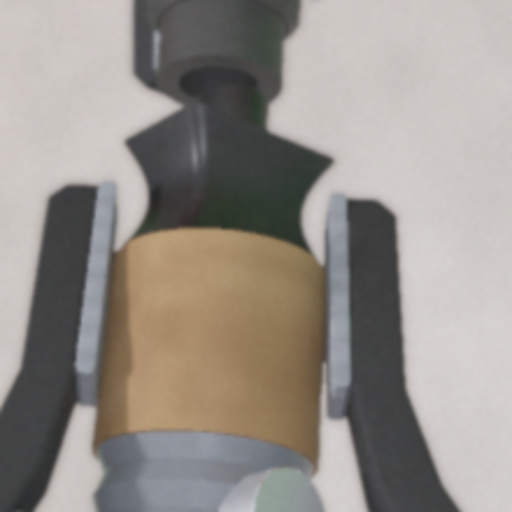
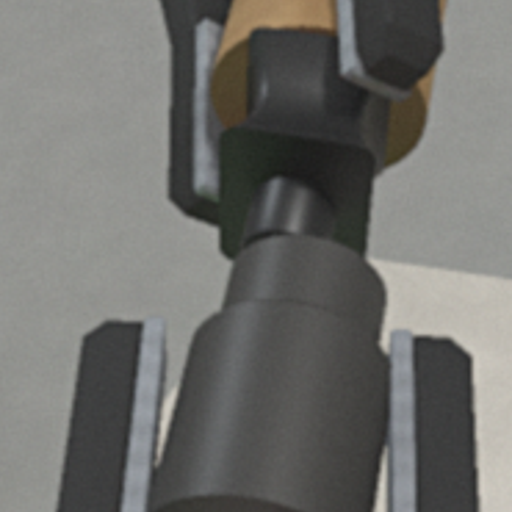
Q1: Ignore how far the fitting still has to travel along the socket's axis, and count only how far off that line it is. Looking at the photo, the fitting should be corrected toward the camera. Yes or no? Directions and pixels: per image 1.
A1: No
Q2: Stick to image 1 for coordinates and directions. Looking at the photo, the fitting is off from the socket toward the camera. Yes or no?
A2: Yes
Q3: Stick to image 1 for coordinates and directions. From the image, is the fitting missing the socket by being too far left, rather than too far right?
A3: No
